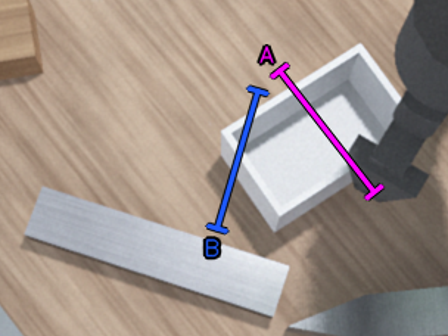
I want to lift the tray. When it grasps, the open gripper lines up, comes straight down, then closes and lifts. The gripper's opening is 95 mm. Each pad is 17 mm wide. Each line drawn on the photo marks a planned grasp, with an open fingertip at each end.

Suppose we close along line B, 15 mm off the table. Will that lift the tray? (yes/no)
no
